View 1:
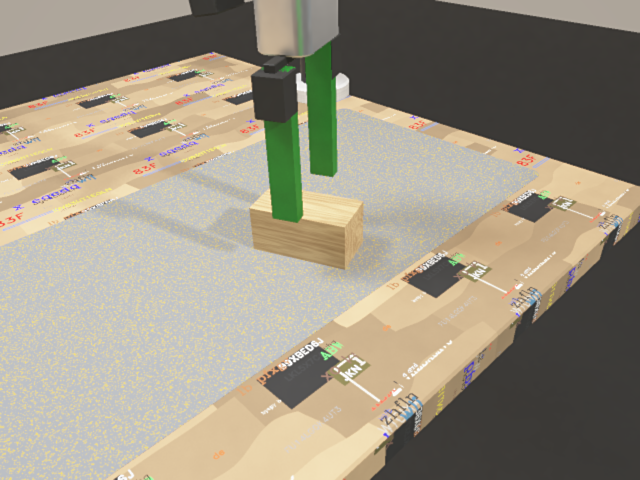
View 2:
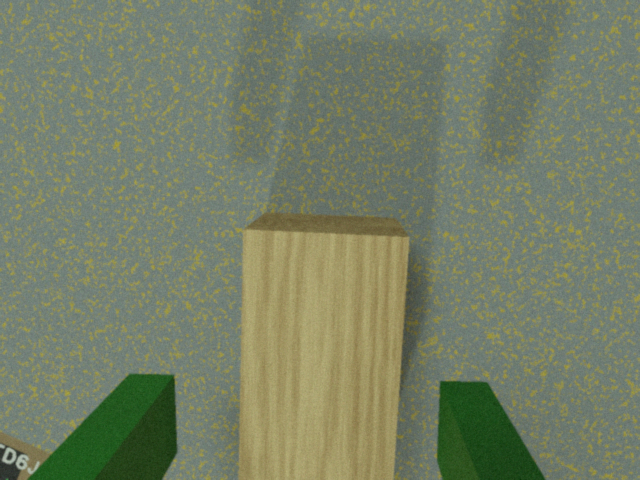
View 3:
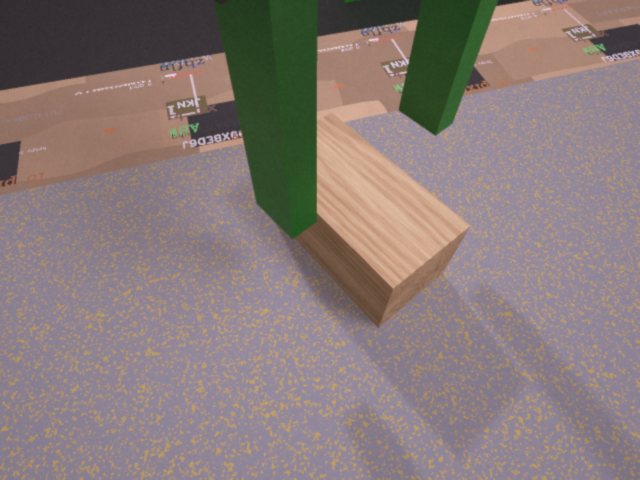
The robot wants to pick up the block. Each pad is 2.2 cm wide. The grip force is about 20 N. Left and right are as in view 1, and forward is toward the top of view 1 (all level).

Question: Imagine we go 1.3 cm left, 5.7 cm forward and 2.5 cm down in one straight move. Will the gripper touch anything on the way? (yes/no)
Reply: yes
